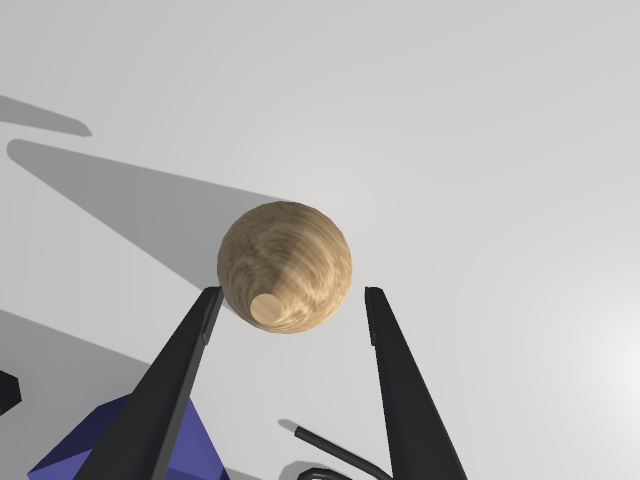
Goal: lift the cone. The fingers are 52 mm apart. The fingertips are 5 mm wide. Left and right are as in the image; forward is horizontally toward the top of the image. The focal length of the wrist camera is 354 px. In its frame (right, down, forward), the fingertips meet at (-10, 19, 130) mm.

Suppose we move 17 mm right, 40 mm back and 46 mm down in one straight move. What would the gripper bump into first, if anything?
The cone
